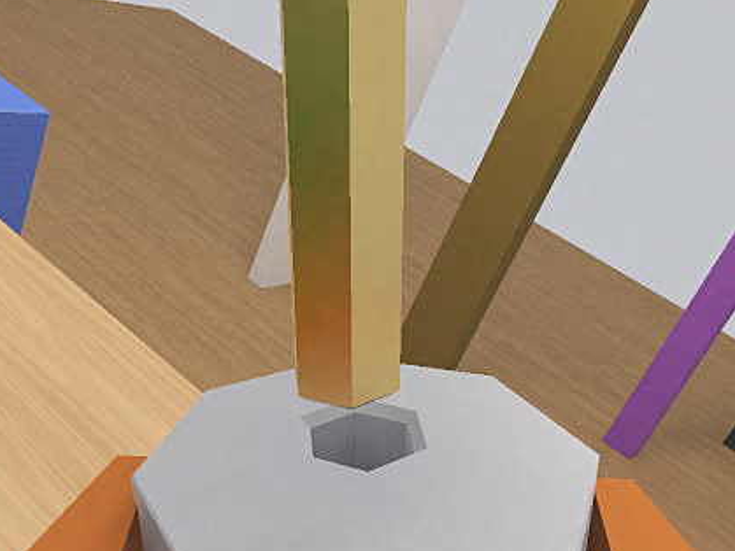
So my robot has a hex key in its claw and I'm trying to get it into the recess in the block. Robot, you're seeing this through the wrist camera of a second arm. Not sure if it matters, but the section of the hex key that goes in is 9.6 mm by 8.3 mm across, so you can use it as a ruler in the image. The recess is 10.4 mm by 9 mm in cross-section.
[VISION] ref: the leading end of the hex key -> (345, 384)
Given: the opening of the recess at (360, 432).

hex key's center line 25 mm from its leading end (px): (341, 82)
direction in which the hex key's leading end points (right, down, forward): [0.07, 0.87, 0.49]

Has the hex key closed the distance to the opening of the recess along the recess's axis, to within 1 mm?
no
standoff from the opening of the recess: 7 mm
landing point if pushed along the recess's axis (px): (346, 455)

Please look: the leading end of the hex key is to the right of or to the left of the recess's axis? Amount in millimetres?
left, 1 mm

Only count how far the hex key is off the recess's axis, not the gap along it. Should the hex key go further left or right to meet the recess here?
right

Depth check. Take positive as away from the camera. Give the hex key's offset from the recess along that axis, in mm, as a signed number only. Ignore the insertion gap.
-4

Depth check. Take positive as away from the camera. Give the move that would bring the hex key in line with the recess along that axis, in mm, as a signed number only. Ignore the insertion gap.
+4

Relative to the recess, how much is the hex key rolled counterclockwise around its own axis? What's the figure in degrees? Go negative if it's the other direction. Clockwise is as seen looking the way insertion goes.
1

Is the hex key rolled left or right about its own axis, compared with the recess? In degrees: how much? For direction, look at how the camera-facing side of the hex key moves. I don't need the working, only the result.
right, 1 deg
